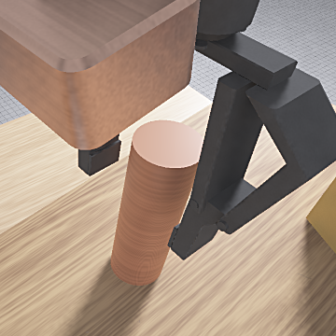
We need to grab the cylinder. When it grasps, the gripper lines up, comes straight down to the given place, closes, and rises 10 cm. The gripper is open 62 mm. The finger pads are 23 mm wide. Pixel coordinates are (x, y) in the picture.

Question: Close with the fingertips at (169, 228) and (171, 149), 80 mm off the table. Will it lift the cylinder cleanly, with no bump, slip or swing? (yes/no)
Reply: yes
